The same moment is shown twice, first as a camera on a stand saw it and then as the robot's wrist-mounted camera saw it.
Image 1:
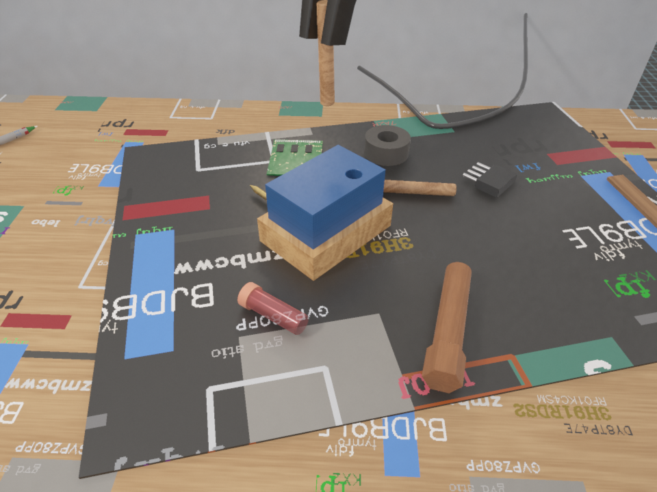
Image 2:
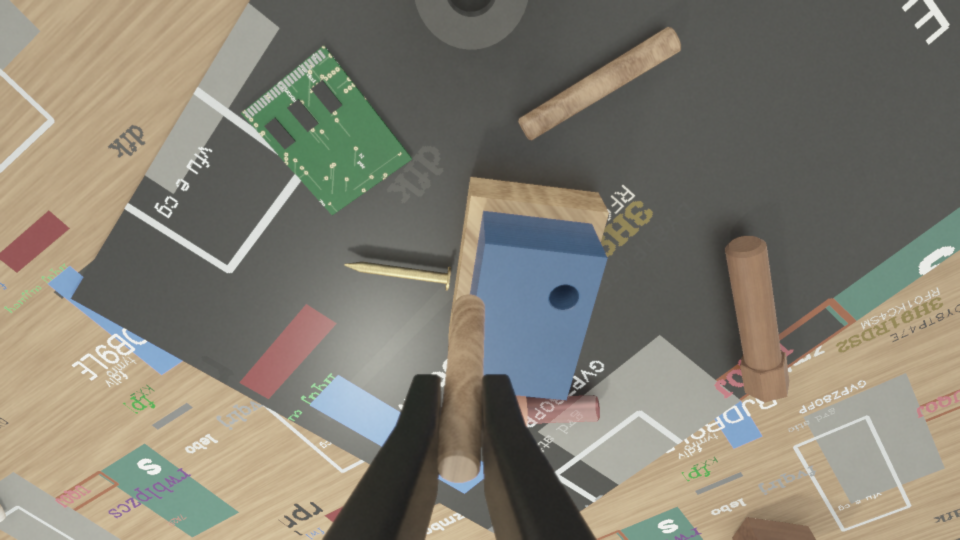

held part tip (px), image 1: (327, 103)
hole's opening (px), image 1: (353, 173)
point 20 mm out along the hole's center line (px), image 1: (354, 150)
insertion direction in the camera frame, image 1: [0.00, 0.73, 0.68]
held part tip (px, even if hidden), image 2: (469, 306)
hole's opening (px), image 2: (564, 297)
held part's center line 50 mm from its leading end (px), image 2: (462, 406)
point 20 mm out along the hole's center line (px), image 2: (572, 325)
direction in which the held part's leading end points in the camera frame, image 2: [0.05, -0.49, 0.87]
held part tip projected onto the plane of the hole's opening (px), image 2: (468, 256)
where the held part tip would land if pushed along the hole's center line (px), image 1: (327, 145)
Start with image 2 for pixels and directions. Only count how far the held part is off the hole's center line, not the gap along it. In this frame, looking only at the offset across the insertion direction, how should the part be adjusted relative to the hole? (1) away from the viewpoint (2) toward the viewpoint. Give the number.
1
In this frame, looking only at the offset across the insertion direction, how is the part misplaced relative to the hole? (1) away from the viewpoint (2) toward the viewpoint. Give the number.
2
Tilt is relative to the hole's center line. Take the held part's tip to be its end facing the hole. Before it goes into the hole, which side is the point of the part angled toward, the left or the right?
It's angled toward the right.
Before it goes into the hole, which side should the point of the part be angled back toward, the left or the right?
It should be angled back toward the left.
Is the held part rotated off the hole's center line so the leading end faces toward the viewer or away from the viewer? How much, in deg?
away, 1°
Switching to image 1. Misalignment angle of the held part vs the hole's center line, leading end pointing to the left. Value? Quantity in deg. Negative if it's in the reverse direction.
-2
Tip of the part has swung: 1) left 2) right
2
